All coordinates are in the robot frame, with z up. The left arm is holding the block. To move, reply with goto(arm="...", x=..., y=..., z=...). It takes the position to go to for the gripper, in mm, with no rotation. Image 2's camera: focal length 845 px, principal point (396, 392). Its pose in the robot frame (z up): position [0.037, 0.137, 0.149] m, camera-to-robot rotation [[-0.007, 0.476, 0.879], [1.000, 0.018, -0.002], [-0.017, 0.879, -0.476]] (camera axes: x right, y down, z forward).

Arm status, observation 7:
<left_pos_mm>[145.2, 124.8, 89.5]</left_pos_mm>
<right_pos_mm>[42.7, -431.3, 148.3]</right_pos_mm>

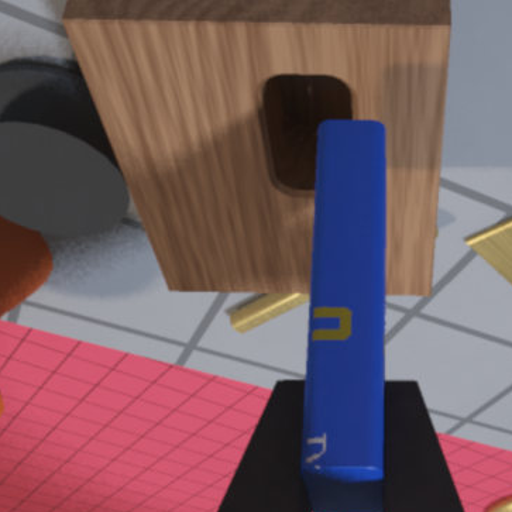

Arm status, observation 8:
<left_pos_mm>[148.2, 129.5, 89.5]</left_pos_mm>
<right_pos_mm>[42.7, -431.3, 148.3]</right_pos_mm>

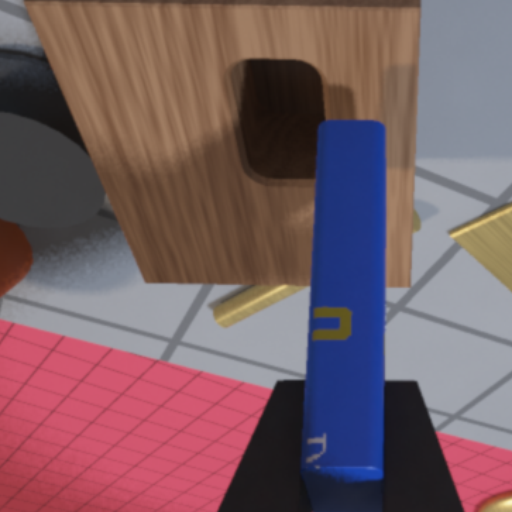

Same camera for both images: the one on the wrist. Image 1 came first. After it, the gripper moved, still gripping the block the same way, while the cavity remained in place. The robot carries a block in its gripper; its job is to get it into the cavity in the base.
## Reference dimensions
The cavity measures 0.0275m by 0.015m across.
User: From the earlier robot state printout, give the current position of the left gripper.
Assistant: [148.2, 129.5, 89.5]
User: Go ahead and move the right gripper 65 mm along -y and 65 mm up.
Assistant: goto(arm="right", x=42.7, y=-496.3, z=213.3)
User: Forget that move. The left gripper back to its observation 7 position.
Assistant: goto(arm="left", x=145.2, y=124.8, z=89.5)
